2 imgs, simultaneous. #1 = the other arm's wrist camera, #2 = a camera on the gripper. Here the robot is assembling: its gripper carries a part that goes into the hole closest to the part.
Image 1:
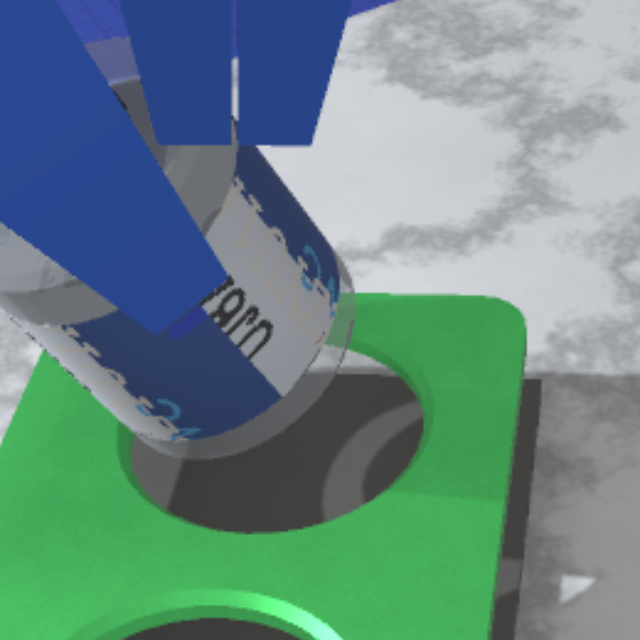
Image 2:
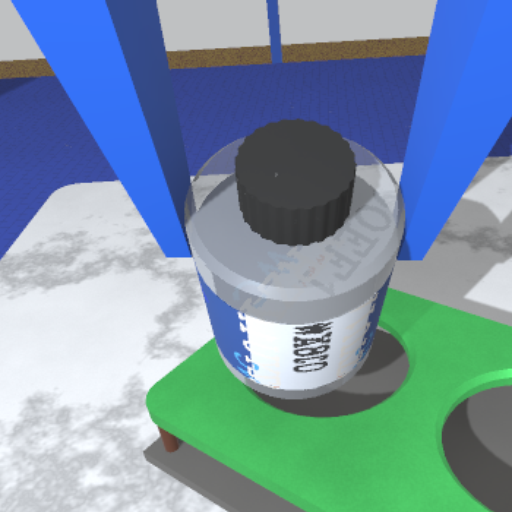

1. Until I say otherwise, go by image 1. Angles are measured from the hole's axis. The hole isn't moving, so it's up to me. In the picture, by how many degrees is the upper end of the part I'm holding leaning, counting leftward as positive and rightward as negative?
21.3°
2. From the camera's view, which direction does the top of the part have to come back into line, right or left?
Right
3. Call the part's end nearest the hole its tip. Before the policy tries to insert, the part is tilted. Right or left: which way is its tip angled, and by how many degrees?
Right, 21.3 degrees
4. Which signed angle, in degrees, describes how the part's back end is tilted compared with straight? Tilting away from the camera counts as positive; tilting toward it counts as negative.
-11.8°
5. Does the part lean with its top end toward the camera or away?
toward
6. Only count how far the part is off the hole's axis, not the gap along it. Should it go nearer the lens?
Yes
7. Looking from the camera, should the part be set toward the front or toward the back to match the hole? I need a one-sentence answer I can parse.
It should be set toward the front.
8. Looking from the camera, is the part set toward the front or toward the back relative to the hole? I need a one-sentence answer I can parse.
It is set toward the back.
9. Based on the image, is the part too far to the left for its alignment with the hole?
Yes
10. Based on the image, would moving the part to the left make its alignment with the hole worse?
Yes
